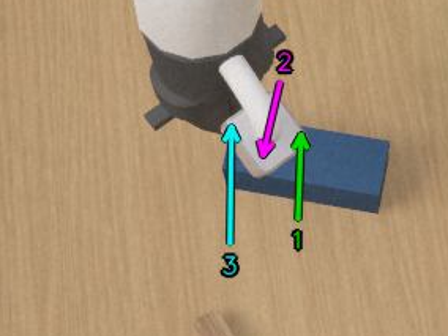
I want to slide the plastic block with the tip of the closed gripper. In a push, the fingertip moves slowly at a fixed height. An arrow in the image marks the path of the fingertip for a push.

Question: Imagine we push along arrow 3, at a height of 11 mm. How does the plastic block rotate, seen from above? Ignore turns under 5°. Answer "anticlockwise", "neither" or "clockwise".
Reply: clockwise
